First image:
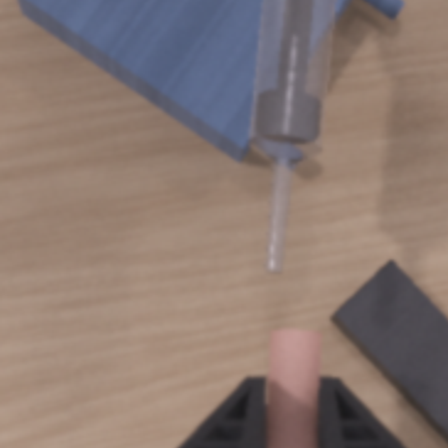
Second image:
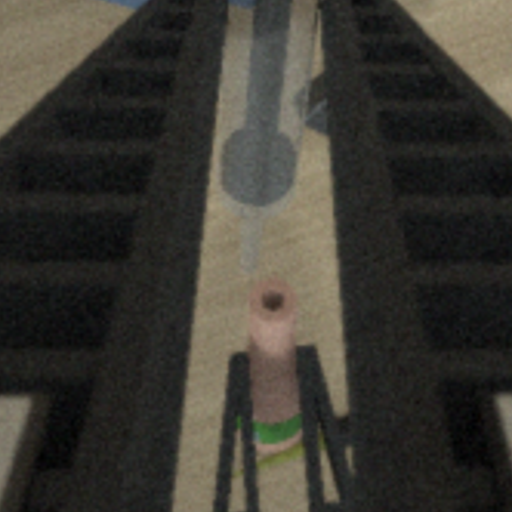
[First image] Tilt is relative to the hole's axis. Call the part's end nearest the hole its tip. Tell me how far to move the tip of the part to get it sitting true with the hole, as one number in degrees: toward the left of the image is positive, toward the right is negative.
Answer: -3°

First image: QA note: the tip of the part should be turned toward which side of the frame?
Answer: Right

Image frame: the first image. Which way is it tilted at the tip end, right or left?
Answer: left

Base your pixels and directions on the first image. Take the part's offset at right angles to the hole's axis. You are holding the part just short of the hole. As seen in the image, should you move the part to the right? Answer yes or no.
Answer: Yes
